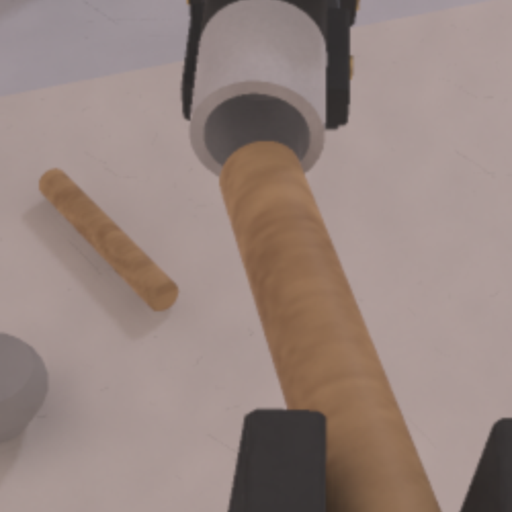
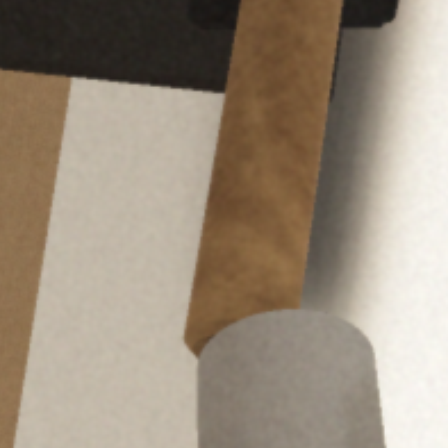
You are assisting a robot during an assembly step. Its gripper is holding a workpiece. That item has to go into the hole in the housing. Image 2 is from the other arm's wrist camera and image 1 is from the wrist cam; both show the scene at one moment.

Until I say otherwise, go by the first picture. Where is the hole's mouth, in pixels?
(256, 137)
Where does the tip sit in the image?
(258, 173)
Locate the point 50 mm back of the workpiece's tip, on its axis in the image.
(352, 437)
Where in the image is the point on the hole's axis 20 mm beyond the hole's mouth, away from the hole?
(249, 246)
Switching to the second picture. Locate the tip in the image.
(236, 355)
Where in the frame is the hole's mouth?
(285, 368)
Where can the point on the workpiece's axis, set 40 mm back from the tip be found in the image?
(285, 43)
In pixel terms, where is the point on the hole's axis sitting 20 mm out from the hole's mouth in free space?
(276, 231)
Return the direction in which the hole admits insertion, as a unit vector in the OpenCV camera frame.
[-0.01, 0.85, -0.52]
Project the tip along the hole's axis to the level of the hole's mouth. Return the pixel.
(236, 366)
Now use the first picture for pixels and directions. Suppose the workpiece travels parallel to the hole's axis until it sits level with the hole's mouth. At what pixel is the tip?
(259, 165)
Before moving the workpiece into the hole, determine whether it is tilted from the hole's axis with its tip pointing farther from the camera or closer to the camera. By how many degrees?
farther, 9.9°
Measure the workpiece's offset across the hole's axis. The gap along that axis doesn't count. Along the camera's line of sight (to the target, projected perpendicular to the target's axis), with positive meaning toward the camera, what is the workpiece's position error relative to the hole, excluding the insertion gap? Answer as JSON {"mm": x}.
{"mm": -5.1}
